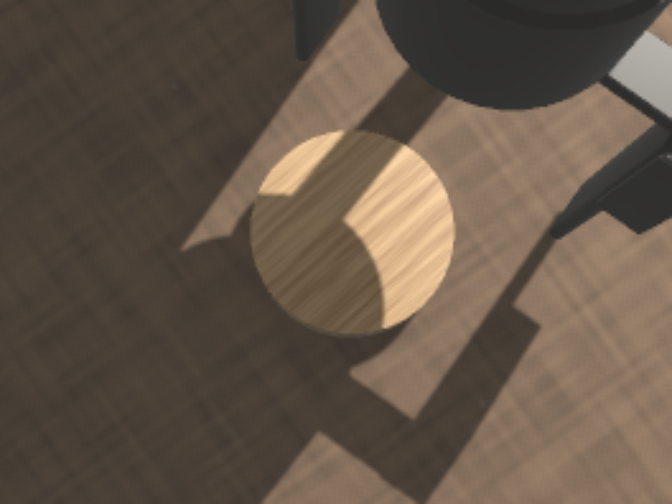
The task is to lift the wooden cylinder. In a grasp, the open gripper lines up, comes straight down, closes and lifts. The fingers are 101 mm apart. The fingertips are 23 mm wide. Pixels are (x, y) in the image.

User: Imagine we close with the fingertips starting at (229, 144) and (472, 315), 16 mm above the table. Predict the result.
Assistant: It's held firmly, and lifts cleanly.
